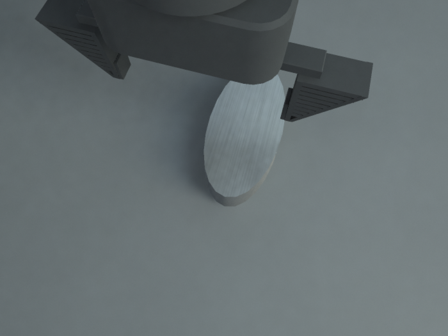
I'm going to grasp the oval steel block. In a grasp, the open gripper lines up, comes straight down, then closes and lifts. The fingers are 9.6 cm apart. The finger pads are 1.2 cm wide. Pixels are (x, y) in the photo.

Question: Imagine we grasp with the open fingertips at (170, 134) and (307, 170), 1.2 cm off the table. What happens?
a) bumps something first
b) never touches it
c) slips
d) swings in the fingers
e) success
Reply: e
